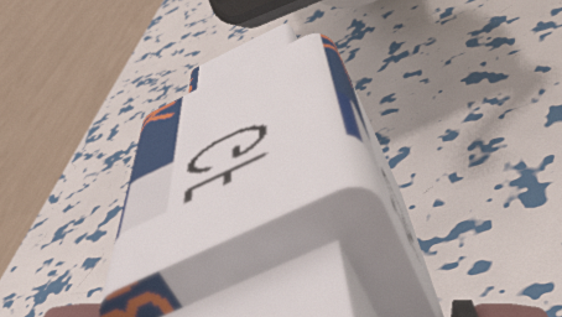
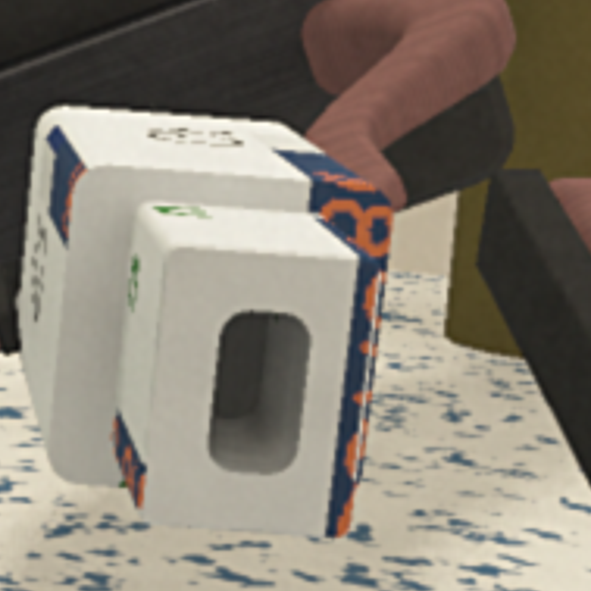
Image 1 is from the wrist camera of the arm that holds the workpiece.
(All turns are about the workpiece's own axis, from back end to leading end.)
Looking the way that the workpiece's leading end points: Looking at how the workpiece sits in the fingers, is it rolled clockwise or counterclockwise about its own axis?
counterclockwise
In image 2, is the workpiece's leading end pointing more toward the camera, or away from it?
toward
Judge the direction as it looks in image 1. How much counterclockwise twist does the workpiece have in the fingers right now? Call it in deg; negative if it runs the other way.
25
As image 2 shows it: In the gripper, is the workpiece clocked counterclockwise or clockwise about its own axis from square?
clockwise
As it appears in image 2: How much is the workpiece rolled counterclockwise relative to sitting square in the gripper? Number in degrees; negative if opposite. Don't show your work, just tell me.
-25
